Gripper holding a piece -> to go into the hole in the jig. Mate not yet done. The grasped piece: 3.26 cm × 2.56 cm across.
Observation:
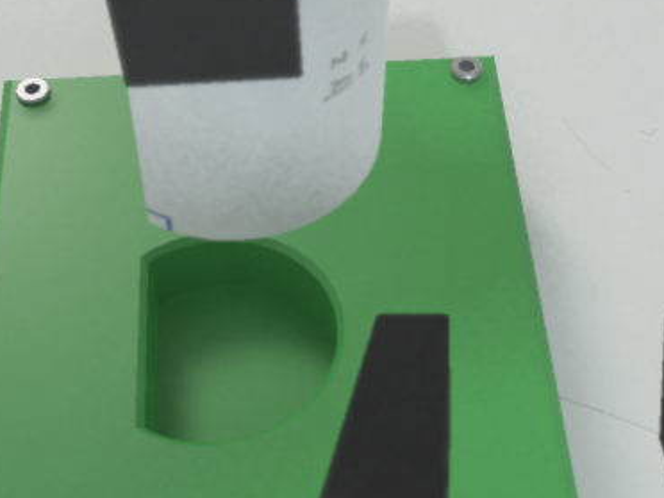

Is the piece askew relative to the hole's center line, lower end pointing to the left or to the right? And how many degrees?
left, 2°
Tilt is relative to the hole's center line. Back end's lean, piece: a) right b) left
a
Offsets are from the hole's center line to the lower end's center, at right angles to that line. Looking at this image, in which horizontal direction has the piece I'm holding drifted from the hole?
To the right.
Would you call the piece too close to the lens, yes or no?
Yes
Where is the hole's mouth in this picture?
(216, 332)
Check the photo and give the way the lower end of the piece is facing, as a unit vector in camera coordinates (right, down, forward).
[-0.09, 0.61, 0.79]
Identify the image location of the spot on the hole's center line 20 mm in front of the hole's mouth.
(201, 245)
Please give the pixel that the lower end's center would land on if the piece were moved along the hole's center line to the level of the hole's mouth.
(262, 339)
